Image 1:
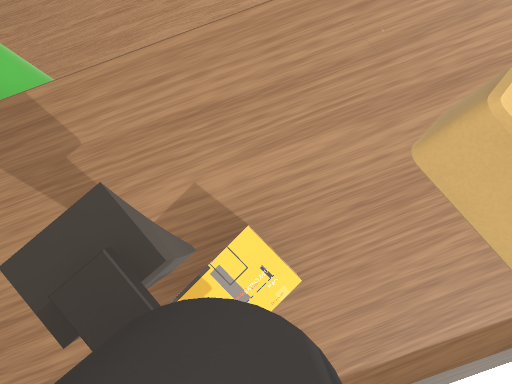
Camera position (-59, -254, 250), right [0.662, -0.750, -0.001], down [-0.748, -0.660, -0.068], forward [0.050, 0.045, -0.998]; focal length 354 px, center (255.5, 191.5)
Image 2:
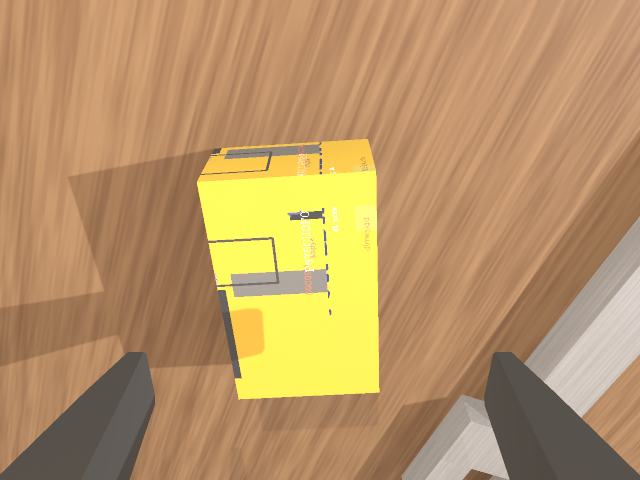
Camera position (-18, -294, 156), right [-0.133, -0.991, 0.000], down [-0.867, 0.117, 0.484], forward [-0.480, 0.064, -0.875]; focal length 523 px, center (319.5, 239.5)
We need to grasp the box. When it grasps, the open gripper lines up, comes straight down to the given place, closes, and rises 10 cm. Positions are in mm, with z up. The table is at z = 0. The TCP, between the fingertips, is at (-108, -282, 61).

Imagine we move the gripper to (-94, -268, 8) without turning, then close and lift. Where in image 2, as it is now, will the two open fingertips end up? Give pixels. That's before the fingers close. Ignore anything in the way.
(143, 230) and (398, 230)

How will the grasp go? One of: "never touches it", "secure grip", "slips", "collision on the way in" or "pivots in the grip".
secure grip
